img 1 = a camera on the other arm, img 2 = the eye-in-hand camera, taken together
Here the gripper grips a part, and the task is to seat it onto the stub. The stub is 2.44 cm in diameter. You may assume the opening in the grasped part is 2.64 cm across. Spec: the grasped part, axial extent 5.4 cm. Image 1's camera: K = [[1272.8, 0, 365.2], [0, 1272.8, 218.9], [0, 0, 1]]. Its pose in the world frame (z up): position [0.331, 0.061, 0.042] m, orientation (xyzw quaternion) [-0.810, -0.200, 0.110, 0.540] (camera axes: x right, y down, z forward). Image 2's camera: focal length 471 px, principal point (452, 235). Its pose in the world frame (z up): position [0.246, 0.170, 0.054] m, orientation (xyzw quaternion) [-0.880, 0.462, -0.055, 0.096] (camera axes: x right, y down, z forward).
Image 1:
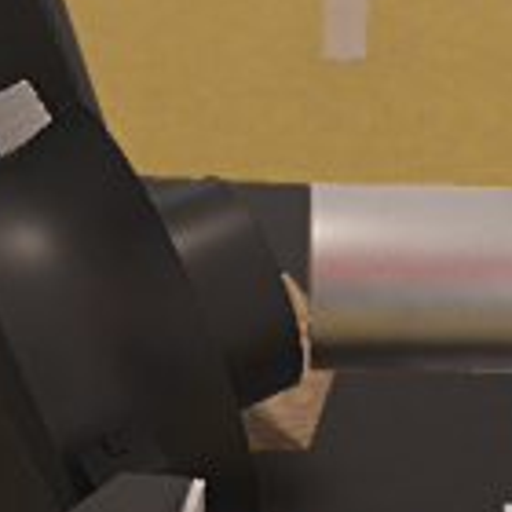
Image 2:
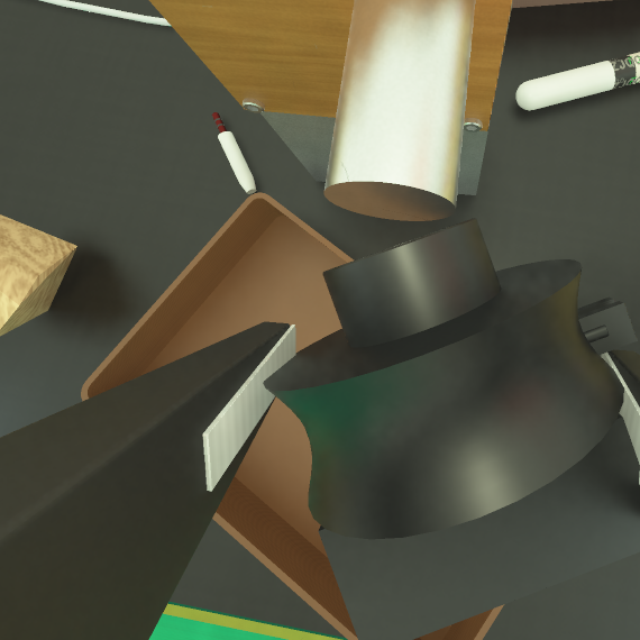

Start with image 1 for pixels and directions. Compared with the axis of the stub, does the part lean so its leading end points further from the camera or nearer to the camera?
further
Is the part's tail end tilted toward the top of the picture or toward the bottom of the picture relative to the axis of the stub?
down
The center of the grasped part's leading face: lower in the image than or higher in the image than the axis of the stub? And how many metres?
lower, 0.0006 m
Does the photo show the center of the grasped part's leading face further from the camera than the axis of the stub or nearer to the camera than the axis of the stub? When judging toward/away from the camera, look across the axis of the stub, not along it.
nearer
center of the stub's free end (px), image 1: (310, 276)
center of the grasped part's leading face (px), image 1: (251, 280)
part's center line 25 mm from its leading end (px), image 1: (65, 358)
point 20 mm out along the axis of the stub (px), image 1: (155, 275)
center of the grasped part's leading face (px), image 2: (400, 244)
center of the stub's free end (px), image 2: (390, 203)
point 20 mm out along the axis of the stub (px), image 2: (377, 311)
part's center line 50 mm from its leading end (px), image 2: (492, 500)
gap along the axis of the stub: 0.0076 m
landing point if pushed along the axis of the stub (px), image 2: (405, 204)
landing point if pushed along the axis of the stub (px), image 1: (310, 281)
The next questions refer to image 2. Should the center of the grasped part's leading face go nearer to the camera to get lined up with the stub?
no
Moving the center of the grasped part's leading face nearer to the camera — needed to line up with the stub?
no
